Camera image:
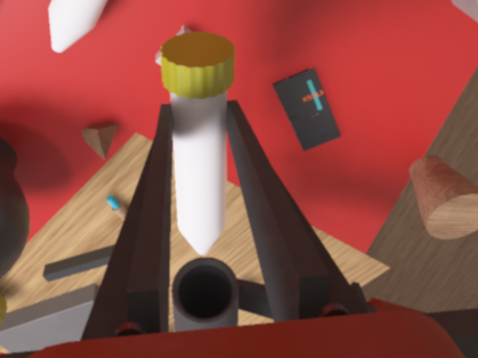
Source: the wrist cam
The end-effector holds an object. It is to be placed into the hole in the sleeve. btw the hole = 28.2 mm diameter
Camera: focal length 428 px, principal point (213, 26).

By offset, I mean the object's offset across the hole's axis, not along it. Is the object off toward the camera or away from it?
away
